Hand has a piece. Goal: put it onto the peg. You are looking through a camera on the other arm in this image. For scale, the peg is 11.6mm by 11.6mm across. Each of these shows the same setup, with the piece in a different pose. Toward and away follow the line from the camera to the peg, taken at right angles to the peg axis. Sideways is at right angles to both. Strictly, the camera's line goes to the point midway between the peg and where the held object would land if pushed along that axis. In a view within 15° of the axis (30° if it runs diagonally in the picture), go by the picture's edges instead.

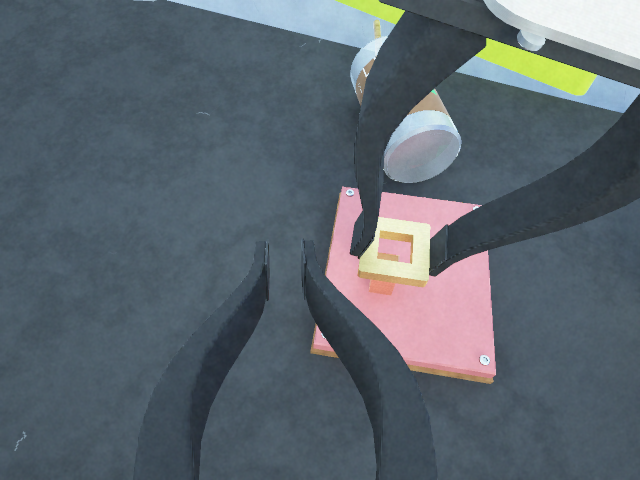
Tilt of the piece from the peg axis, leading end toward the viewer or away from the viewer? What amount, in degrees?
0.0°
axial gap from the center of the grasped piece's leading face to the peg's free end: 9 mm

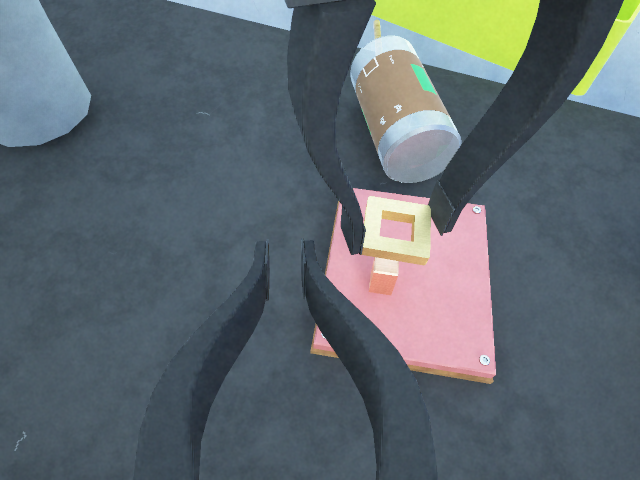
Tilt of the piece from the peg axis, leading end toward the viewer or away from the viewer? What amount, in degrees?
toward, 2.4°
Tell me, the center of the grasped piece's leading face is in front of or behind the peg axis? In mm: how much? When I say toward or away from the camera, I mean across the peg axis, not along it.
behind, 10 mm
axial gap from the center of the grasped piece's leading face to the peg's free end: 11 mm

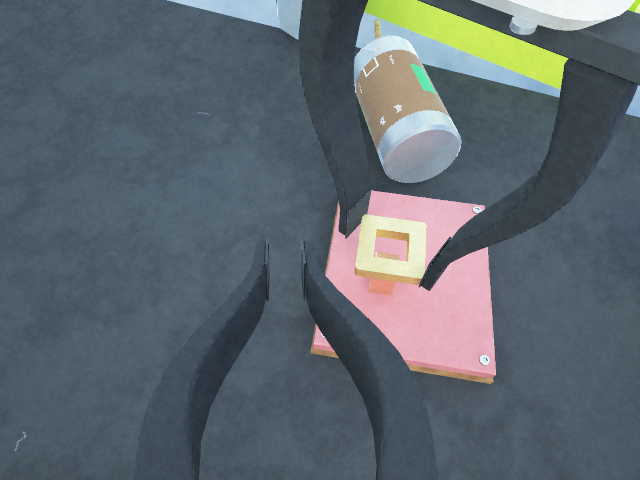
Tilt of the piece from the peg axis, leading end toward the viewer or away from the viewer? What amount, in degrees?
toward, 0.1°
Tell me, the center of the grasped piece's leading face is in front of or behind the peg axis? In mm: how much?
behind, 2 mm
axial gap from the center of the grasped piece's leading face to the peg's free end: 7 mm

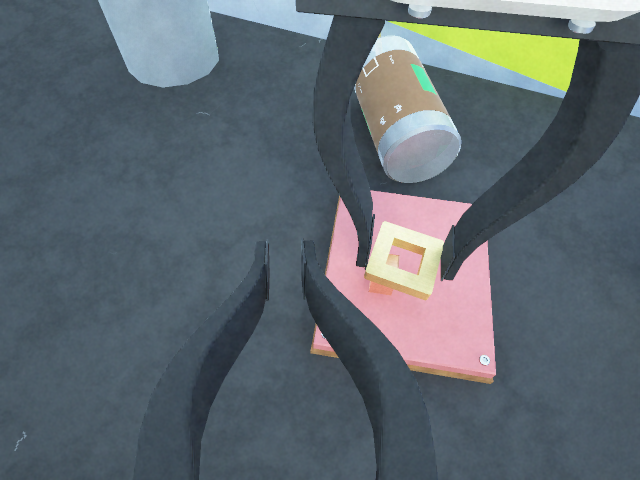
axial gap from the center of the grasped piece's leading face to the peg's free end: 3 mm

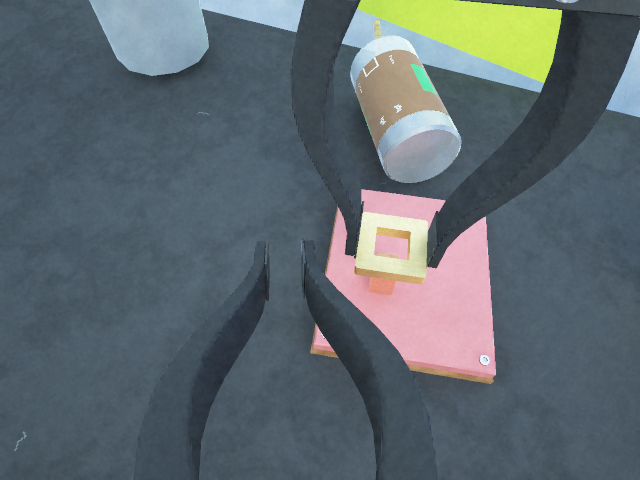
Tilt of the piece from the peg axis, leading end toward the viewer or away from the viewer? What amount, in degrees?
0.0°
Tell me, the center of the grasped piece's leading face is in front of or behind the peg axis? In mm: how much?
0 mm
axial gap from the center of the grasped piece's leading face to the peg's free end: 11 mm

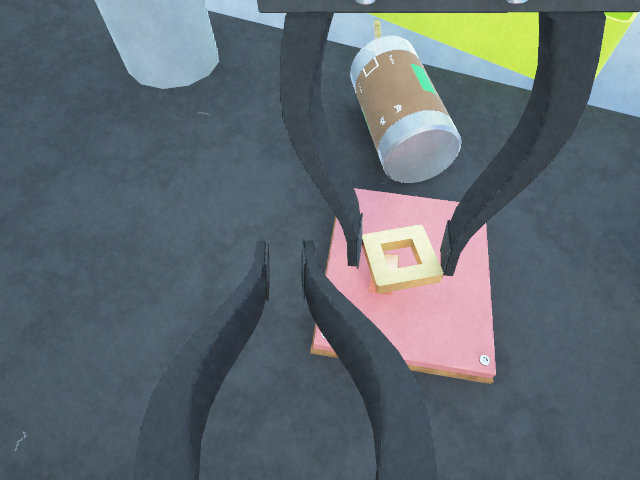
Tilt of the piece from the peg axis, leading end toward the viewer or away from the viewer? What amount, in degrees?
toward, 4.9°
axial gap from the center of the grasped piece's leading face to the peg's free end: 3 mm

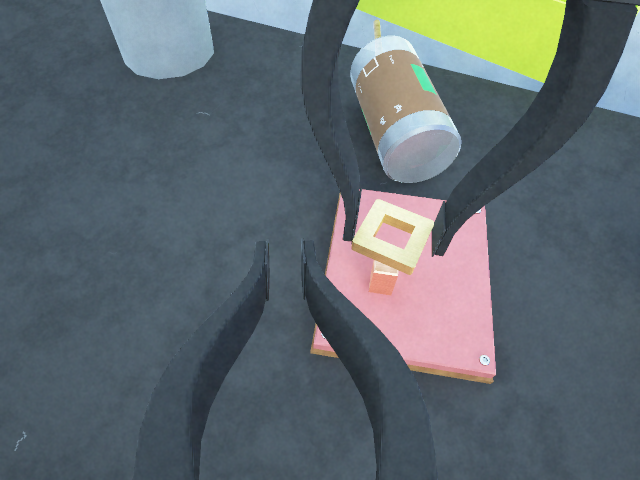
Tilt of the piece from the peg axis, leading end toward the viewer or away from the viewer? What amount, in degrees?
toward, 3.8°
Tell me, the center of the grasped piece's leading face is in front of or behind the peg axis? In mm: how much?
behind, 9 mm
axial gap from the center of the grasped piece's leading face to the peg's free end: 7 mm

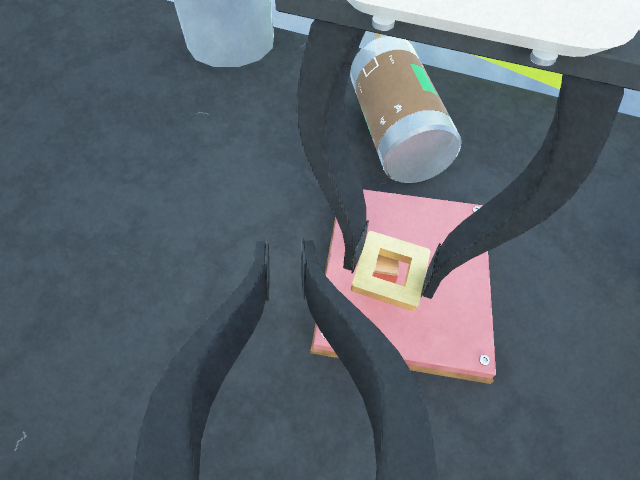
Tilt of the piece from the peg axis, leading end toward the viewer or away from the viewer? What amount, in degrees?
away, 2.0°
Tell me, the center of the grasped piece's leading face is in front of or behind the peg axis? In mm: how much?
in front, 6 mm
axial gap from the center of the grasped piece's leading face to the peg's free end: 2 mm
